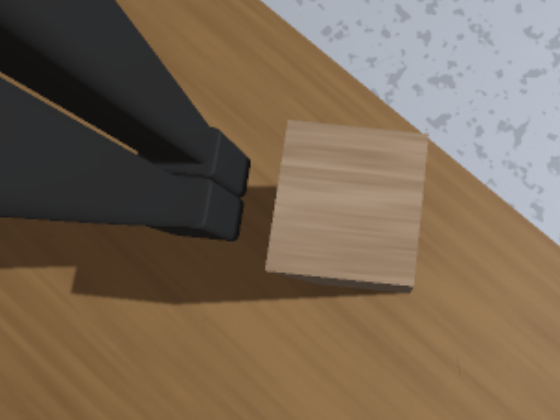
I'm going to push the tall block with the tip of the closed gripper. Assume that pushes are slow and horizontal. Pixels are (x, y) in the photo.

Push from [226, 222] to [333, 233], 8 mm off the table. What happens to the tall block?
It slides along with almost no turn.
